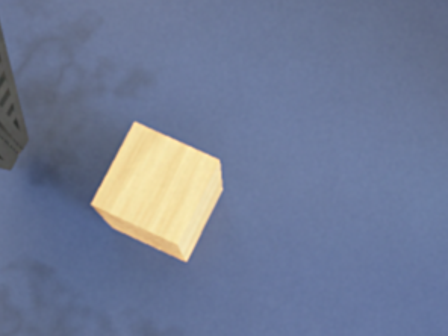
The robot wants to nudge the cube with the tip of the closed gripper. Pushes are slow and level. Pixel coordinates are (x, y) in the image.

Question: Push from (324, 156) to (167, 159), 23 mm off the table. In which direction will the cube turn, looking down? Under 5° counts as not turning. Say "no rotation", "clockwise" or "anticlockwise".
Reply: anticlockwise
